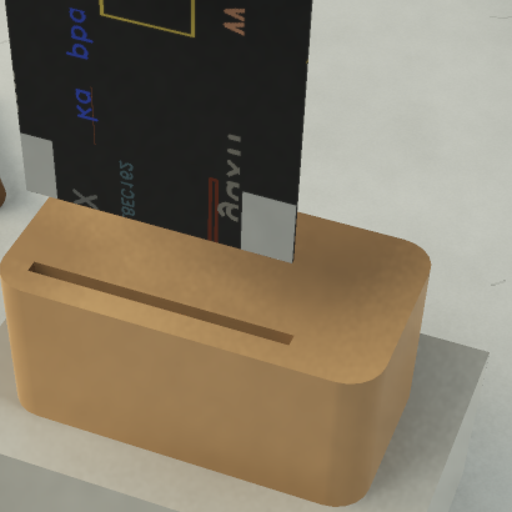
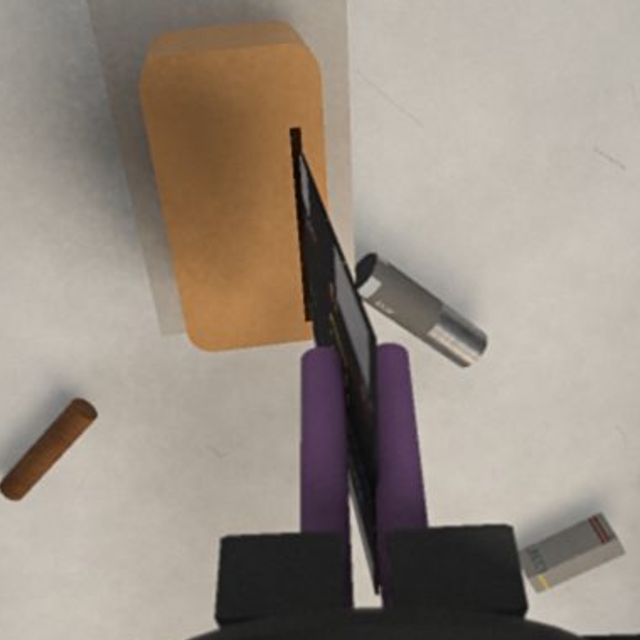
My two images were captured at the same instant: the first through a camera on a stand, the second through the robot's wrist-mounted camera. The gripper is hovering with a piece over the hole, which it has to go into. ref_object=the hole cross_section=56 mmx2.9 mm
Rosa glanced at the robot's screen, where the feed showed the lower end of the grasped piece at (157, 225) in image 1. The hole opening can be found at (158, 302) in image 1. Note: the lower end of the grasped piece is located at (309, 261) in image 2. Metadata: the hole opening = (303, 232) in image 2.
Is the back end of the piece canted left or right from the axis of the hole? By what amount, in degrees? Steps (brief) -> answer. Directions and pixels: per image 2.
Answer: Tip at (309, 261)
50 mm back along its center line: (340, 365)
If it were straight, that would be at (341, 366)
The difference has a component of 0.4 px left
At about 5.03 px/mm, that's 0.4 / 5.03 = 0.1 mm
Its back end leans asin(0.1 / 50) = 0° that way
So: 0°
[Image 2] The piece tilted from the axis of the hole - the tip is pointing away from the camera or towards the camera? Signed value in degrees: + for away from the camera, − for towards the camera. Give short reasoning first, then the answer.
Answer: If it were straight, the piece would be seen about 25° from end-on
It's seen about 25° from end-on
Its back end leans 25 - 25 = 0°
So: 0
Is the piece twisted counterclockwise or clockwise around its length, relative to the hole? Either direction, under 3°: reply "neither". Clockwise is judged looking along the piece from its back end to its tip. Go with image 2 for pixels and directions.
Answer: neither
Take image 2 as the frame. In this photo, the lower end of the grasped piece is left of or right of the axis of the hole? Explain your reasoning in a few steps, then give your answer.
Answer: Tip at (309, 261), hole at (303, 232)
Gap along the axis ≈ 18.9 mm
Pushed straight in, it lands at (300, 232)
Its miss has a component of 2.2 px left
Scale that way ≈ 3.63 px/mm
Offset = 2.2 / 3.63 = 0.6 mm
So: left
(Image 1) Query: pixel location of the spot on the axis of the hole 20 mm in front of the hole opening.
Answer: (155, 222)
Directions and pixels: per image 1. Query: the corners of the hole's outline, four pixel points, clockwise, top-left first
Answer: (34, 261), (294, 335), (289, 345), (27, 270)
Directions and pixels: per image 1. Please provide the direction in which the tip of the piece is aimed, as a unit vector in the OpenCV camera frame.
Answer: [-0.01, 0.64, 0.77]
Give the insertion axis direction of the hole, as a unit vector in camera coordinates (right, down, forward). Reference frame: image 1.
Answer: [-0.01, 0.64, 0.77]
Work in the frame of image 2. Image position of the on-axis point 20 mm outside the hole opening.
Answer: (312, 263)
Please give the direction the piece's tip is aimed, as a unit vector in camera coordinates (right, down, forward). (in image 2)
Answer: [-0.12, -0.59, 0.80]
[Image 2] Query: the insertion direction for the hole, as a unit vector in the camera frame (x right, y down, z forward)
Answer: [-0.12, -0.60, 0.79]
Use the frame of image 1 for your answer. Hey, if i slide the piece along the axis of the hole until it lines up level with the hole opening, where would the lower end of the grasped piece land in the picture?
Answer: (159, 300)
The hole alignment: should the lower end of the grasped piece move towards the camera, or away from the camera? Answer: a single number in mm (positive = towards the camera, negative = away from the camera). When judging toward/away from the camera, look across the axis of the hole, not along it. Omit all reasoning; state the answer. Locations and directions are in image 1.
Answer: 0.6
